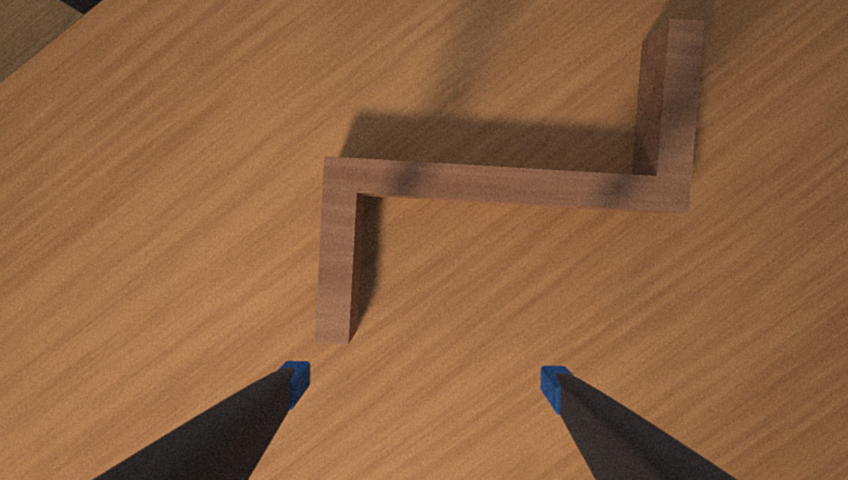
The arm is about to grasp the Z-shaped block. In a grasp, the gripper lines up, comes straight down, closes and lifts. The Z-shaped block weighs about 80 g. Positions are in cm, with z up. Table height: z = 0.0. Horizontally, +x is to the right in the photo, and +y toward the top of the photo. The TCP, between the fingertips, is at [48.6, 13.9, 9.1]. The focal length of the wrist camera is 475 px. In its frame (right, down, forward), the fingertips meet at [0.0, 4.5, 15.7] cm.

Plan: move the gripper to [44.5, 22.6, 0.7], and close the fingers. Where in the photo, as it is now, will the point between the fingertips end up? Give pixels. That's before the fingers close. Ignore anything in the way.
[344, 150]

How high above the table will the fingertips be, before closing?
0.7 cm

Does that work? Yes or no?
No

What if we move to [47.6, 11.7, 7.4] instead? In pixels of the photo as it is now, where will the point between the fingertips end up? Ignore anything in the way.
[399, 420]

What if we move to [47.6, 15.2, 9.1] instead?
[396, 336]
